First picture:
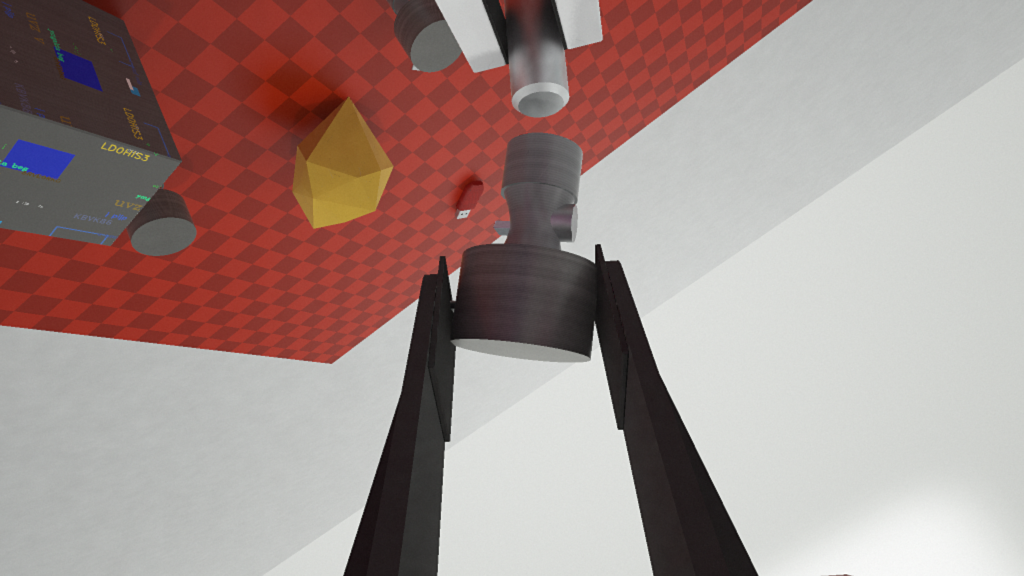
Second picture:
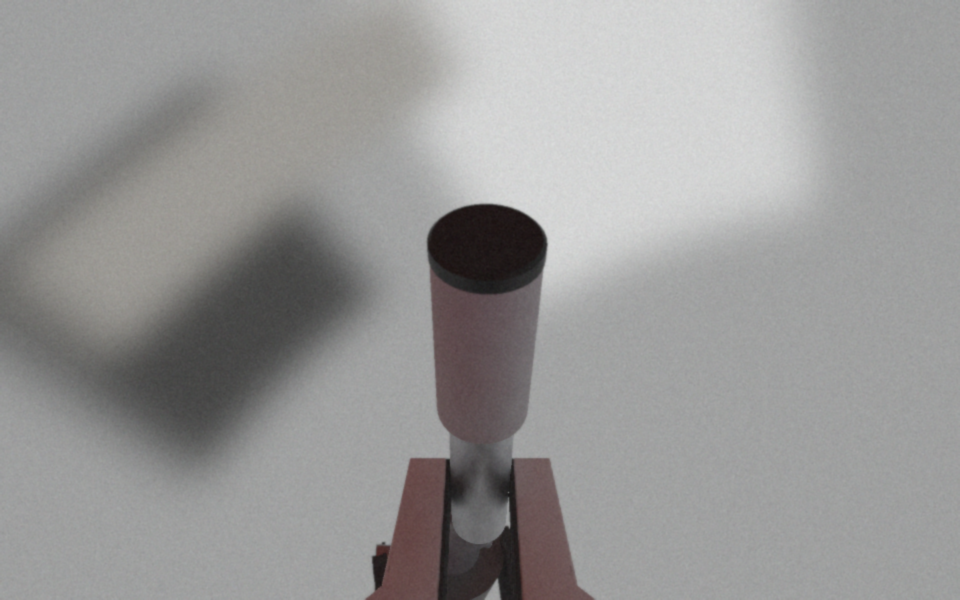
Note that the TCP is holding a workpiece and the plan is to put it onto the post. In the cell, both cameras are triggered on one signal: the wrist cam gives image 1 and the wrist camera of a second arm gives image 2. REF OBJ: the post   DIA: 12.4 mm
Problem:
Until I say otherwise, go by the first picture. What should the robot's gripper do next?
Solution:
Tilt the workpiece's back end 11 deg to the right and 3 deg nearer to the camera, pivoting on its leading end. Shift the workpiece 8.8 mm nearer to the camera. Then guide it straight on.
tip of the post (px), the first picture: x=540, y=104
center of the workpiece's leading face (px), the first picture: x=544, y=150
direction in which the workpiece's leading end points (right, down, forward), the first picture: [0.12, -0.97, 0.20]
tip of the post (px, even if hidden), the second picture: x=478, y=520
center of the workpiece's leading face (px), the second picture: x=472, y=498
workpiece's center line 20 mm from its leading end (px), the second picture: x=456, y=534
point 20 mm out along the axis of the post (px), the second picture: x=477, y=558
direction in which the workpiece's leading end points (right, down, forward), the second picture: [0.22, -0.69, -0.69]
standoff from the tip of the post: 5.9 mm
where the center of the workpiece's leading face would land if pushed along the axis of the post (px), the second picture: x=472, y=486
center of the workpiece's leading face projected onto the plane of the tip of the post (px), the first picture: x=542, y=126
